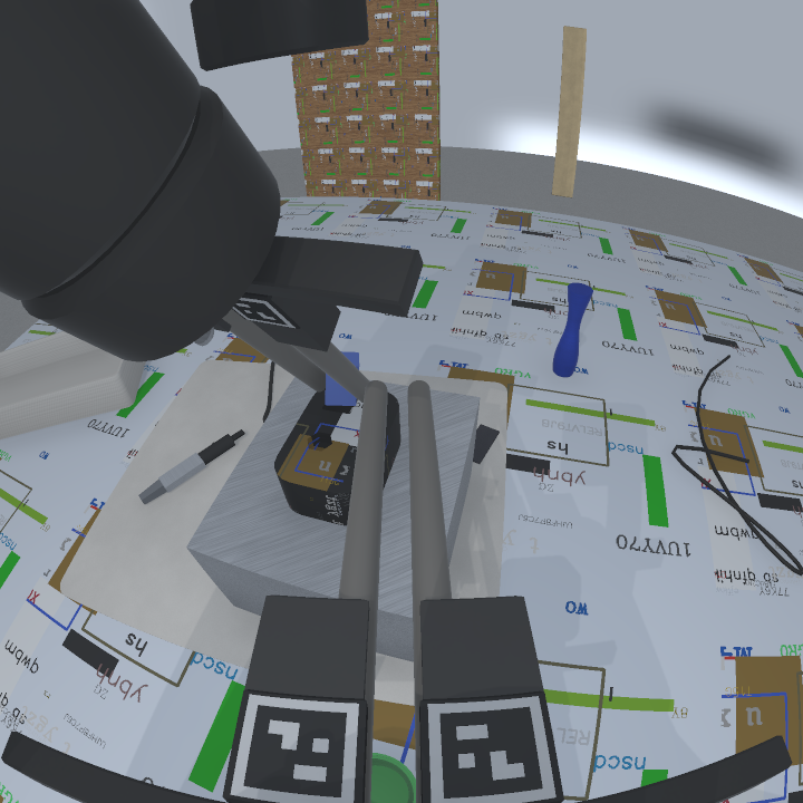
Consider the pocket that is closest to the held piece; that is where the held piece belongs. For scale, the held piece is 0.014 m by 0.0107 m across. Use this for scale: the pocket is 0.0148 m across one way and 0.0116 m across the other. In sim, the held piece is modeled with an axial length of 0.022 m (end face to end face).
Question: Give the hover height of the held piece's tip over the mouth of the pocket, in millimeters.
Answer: 9.2
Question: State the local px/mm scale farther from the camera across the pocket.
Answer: 1.4
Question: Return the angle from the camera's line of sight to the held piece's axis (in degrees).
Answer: 50.6
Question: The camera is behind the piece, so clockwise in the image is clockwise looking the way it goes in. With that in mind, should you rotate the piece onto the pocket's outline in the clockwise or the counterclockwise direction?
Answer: Rotate it in the clockwise direction.
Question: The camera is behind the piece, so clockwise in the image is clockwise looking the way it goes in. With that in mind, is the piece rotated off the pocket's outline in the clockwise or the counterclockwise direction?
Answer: It's rotated off in the counterclockwise direction.
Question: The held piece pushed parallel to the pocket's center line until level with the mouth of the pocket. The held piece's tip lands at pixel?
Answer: (343,412)
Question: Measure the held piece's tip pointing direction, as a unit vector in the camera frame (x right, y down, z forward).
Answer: [-0.13, 0.76, 0.64]
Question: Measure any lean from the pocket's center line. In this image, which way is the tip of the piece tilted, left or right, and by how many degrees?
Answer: Left, 9.7 degrees
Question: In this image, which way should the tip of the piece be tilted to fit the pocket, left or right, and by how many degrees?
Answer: Right, 9.7 degrees
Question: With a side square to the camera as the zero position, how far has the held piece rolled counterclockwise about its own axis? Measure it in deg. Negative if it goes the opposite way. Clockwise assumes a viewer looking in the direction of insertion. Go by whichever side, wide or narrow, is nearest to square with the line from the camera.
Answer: +1.9
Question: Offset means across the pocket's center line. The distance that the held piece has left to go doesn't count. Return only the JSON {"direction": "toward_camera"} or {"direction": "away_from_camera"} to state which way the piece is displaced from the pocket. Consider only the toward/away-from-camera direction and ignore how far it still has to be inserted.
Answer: {"direction": "toward_camera"}
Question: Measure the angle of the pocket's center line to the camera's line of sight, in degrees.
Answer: 48.2
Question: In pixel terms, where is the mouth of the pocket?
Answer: (339,403)
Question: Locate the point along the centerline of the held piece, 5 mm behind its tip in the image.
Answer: (341,389)
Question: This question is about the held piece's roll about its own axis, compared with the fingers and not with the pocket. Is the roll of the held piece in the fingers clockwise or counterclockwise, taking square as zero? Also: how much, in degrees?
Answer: 26.7° counterclockwise
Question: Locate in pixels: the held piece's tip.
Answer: (340,398)
